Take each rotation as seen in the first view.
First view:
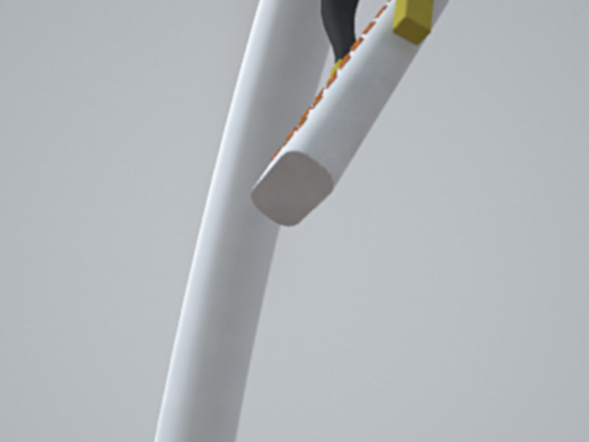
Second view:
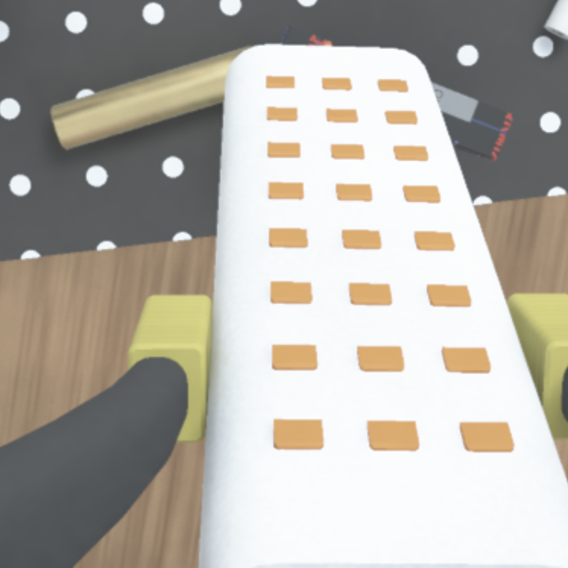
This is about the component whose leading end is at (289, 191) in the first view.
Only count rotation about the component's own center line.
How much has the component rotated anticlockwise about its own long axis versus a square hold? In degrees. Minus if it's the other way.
1.7
